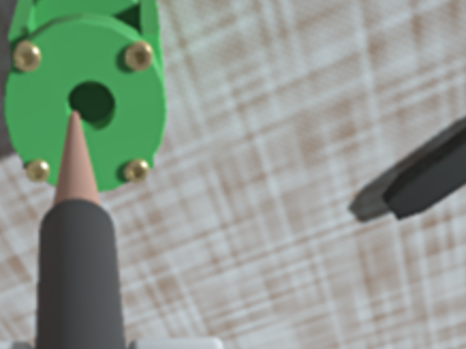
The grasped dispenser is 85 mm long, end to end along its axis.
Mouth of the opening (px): [91, 106]
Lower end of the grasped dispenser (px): [73, 115]
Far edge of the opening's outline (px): [88, 131]
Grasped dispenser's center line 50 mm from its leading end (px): [78, 282]
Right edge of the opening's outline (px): [115, 109]
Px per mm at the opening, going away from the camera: 5.5
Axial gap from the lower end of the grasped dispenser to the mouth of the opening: 0.0088 m
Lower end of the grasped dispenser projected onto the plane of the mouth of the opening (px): [75, 94]
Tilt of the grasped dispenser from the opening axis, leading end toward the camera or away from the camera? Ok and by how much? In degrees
Away, 2°
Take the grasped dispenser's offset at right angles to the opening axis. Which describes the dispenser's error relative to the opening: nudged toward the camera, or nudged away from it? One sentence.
It's nudged toward the camera.
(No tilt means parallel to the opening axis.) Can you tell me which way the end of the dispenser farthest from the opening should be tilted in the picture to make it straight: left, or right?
Left
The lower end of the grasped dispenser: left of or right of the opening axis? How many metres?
Left, 0.0030 m
